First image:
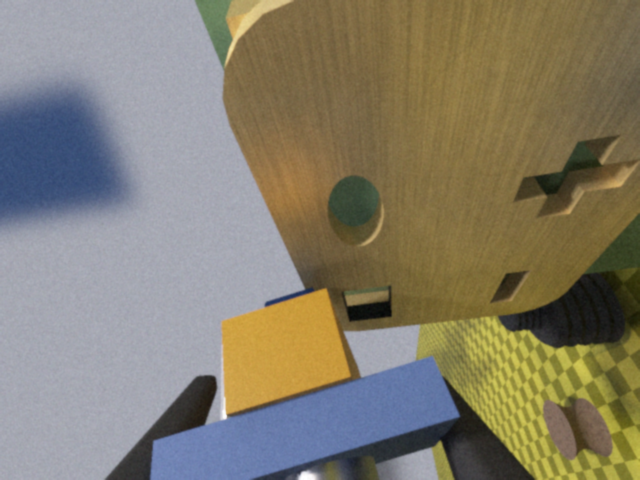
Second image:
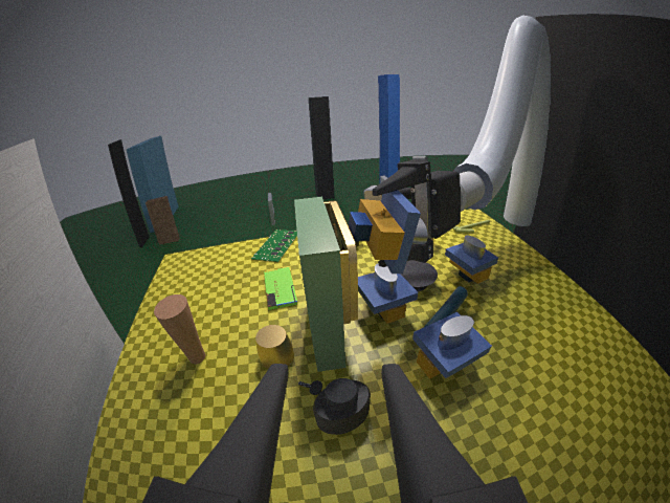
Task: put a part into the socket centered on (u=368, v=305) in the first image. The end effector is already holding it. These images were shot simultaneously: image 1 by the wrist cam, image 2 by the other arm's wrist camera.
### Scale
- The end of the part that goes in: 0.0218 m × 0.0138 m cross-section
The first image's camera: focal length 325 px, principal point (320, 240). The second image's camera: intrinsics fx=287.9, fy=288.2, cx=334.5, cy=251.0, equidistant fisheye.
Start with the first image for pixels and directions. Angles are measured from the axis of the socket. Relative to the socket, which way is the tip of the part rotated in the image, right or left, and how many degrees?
Left, 10 degrees

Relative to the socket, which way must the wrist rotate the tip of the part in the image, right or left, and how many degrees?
Right, 10 degrees

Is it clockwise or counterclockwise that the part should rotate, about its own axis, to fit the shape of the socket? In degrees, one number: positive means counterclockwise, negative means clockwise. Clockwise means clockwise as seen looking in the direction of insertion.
-2

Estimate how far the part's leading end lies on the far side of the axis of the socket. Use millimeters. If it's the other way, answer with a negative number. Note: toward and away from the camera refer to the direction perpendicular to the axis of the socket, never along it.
-4.2

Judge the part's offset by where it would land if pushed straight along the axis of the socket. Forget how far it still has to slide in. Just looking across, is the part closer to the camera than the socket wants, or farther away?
closer

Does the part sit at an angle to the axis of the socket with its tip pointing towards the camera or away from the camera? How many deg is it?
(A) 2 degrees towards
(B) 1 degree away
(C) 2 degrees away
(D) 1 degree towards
C

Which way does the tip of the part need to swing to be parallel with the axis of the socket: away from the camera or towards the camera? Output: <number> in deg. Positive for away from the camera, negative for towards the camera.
-2

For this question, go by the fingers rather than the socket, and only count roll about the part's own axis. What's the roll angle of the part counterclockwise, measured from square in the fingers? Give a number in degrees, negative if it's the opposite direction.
12
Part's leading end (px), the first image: (298, 310)
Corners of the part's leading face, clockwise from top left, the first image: (265, 301), (312, 287), (326, 317), (287, 329)
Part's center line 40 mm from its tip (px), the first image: (332, 473)
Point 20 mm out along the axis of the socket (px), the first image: (378, 373)
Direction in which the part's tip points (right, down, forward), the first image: [-0.22, -0.75, 0.62]
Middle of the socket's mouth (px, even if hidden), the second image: (351, 253)
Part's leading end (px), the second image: (351, 226)
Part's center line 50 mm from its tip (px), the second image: (411, 229)
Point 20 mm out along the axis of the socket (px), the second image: (376, 250)
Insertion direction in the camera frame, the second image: [-0.99, 0.13, -0.11]
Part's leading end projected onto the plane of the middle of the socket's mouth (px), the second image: (349, 226)
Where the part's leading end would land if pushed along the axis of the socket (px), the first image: (298, 304)

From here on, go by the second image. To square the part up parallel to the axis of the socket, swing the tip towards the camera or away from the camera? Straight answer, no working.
Away
